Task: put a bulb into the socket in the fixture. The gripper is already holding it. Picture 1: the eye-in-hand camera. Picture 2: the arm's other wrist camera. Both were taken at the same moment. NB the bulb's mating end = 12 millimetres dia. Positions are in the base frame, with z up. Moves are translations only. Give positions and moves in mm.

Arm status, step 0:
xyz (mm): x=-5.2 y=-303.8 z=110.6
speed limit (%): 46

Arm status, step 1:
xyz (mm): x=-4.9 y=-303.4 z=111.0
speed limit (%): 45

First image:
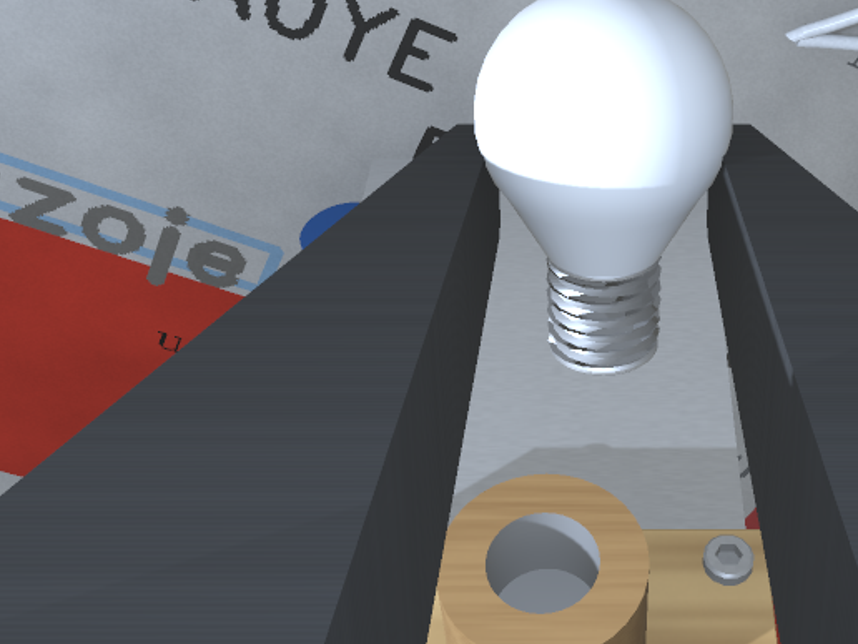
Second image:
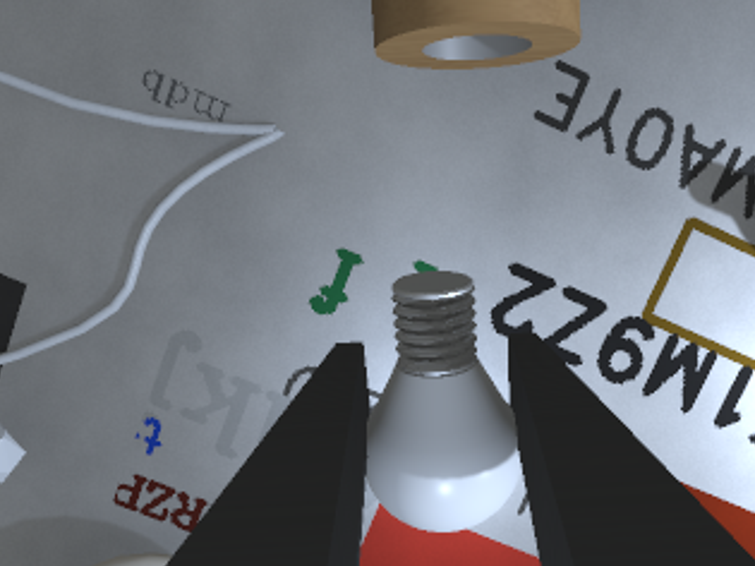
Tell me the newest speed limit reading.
45%

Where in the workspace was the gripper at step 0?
x=-5.2 y=-303.8 z=110.6
